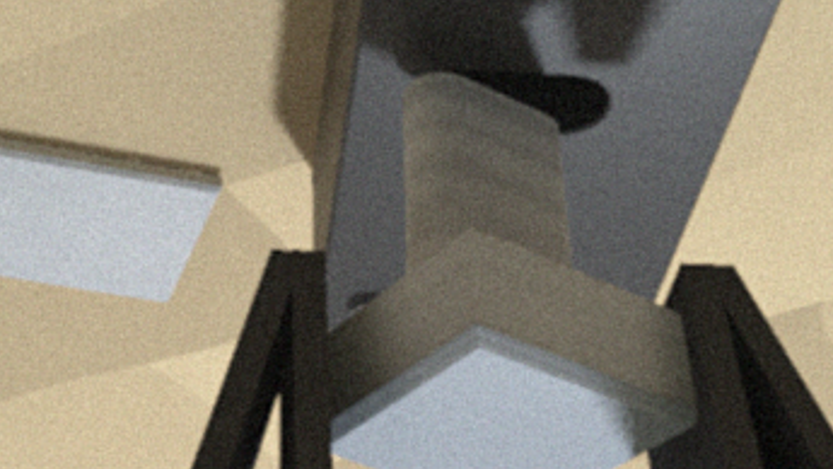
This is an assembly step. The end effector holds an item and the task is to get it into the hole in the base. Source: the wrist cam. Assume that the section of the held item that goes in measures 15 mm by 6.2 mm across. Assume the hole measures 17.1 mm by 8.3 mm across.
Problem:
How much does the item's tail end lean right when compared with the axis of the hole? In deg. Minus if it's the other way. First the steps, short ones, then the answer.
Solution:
Tip at (481, 114)
20 mm back along its center line: (494, 324)
If it were straight, that would be at (500, 324)
The difference has a component of 6.2 px left
At about 13.09 px/mm, that's 6.2 / 13.09 = 0.5 mm
Its tail end leans asin(0.5 / 20) = 1° that way, so its tip points right
So: -1
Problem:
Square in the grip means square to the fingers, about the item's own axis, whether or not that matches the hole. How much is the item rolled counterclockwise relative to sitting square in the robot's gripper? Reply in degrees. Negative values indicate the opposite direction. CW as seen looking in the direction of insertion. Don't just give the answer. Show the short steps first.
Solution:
Across its tip, its midline runs from (411, 82) to (549, 144)
Square in the fingers, that would run from (394, 108) to (567, 119)
So it's rolled about 30° clockwise
So: -30
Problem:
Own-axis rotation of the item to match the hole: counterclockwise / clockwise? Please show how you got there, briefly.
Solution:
Across its tip, its midline runs from (411, 82) to (549, 144)
Matched to the hole, that would run from (394, 108) to (567, 119)
So it's rolled about 30° clockwise
So: Counterclockwise
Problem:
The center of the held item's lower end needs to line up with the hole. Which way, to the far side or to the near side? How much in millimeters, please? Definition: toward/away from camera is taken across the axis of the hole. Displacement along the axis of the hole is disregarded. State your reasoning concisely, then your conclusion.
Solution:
Tip at (481, 114), hole at (511, 103)
Gap along the axis ≈ 2.8 mm
Pushed straight in, it lands at (478, 87)
Its miss has a component of 18.3 px to the near side
Scale that way ≈ 7.02 px/mm
Offset = 18.3 / 7.02 = 2.6 mm
So: Far side, 2.6 mm
